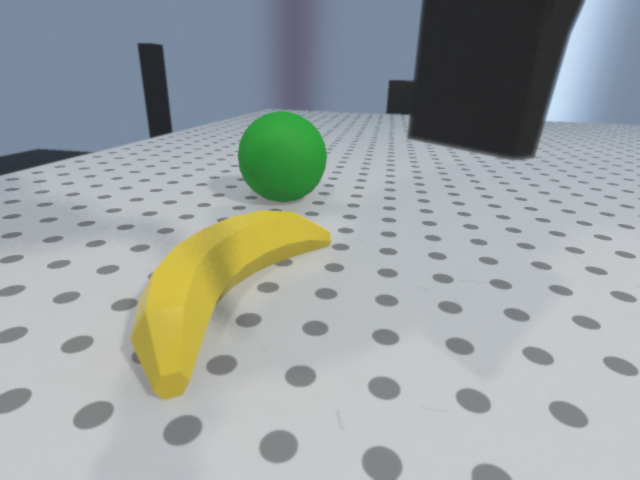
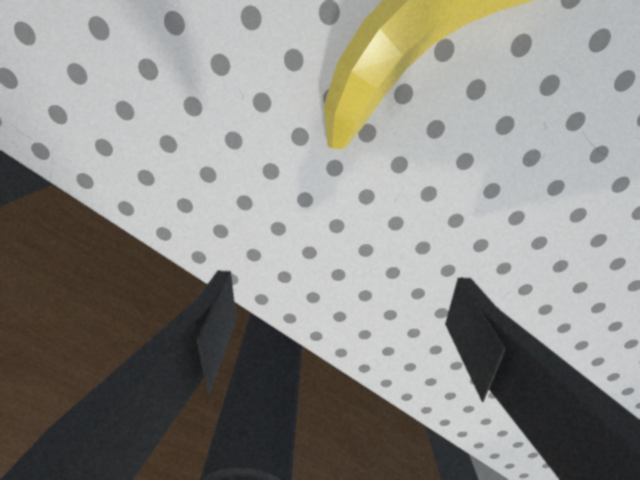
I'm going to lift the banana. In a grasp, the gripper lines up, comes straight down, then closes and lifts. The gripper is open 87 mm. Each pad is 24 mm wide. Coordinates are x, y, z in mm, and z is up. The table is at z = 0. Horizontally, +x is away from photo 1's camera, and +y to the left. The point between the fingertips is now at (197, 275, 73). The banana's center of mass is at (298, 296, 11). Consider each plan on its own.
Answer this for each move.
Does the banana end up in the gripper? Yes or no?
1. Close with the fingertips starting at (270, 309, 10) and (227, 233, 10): No
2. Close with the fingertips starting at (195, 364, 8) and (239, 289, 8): No
